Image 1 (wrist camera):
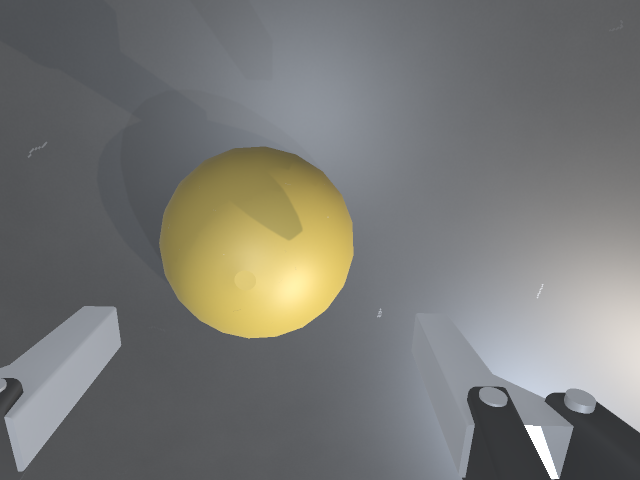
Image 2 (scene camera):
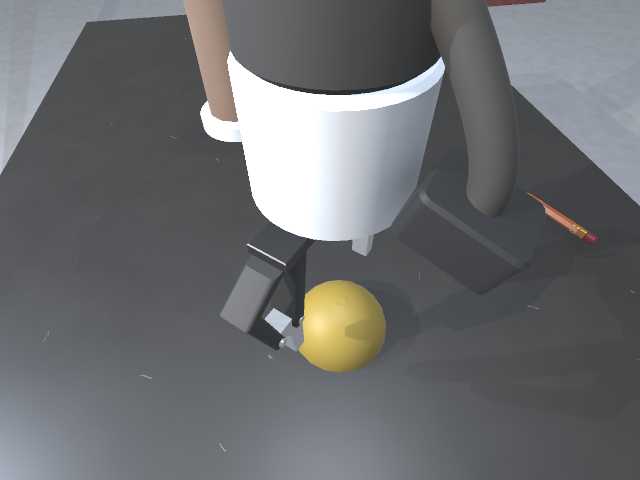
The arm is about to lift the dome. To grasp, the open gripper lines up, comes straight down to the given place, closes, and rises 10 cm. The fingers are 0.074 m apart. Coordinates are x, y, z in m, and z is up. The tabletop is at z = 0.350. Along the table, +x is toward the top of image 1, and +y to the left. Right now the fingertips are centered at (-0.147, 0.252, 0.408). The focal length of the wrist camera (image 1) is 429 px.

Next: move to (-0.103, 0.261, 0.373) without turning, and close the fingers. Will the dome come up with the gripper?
No

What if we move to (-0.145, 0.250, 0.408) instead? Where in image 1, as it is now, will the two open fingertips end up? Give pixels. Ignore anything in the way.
(124, 319) and (421, 325)

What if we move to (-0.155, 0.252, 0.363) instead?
(177, 281) and (384, 285)

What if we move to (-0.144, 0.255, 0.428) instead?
(56, 364) and (417, 371)
